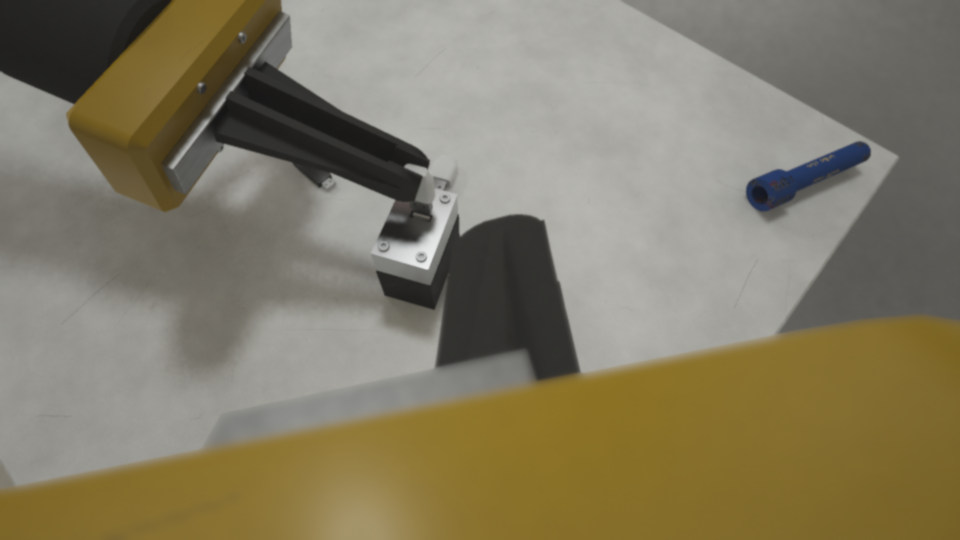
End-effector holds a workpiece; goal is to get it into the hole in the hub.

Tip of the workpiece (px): (421, 208)
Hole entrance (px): (420, 216)
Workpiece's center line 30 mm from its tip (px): (416, 174)
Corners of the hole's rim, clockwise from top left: (411, 209), (433, 215), (430, 222), (408, 217)
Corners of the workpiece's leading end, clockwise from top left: (413, 202), (433, 207), (430, 214), (410, 208)
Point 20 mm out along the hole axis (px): (417, 194)
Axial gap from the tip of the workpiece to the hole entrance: 2 mm
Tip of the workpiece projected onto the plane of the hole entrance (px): (422, 210)
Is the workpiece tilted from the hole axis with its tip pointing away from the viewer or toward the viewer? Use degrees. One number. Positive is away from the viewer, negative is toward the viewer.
0
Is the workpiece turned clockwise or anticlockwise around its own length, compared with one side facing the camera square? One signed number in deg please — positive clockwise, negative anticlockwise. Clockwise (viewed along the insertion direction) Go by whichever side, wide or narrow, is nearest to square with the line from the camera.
28
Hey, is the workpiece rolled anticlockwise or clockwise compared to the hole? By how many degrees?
Clockwise, 1 degree
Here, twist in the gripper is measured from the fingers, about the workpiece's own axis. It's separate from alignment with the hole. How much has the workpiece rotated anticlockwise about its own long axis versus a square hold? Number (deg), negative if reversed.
0
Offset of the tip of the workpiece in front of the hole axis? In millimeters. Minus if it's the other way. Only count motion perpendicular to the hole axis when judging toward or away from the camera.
-4
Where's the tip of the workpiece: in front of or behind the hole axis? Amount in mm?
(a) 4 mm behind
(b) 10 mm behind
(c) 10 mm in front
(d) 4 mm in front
a
